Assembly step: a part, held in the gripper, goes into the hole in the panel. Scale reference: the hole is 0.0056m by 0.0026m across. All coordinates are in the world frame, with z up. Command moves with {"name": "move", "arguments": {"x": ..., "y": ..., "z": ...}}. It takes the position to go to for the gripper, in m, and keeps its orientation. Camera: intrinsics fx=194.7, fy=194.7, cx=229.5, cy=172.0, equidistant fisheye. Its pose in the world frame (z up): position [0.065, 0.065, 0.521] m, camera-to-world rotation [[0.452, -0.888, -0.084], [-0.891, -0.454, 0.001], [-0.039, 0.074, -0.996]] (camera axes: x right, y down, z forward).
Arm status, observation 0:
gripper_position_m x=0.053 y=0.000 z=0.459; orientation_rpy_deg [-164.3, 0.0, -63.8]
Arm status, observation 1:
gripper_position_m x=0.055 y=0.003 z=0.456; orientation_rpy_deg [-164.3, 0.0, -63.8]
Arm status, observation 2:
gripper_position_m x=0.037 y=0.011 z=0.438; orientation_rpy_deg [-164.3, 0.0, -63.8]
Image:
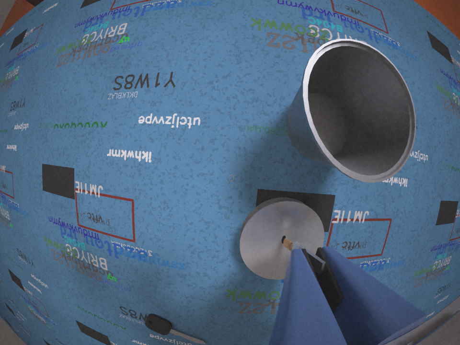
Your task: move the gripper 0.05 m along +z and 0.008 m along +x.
{"name": "move", "arguments": {"x": 0.045, "y": 0.011, "z": 0.488}}
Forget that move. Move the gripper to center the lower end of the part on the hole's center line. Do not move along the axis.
{"name": "move", "arguments": {"x": 0.037, "y": 0.011, "z": 0.438}}
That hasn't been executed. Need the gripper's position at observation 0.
x=0.053 y=0.000 z=0.459
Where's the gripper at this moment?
x=0.037 y=0.011 z=0.438
